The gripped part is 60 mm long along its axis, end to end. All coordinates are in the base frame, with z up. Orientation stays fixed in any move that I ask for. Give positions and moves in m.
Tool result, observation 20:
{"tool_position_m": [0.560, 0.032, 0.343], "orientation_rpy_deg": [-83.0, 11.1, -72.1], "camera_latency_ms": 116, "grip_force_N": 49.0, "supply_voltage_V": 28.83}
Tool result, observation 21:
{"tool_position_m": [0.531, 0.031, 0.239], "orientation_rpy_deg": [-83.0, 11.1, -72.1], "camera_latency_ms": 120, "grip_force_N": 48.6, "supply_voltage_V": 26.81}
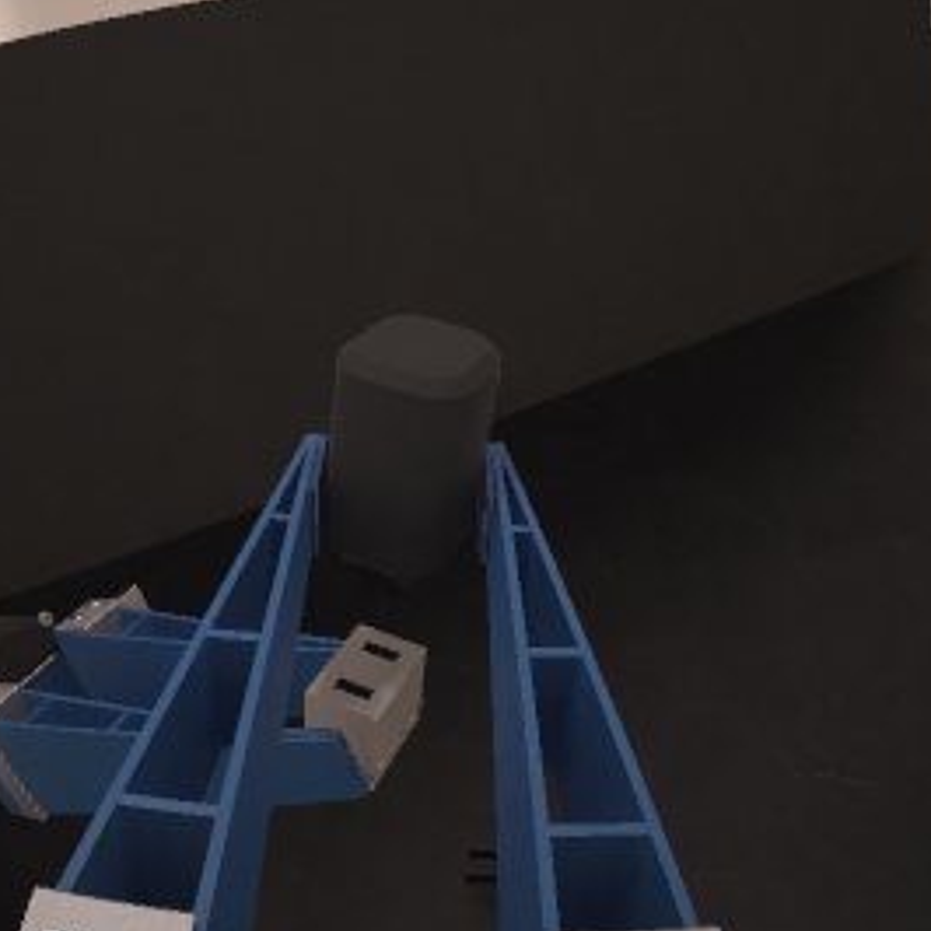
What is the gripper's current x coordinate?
0.531 m
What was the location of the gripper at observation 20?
[0.560, 0.032, 0.343]
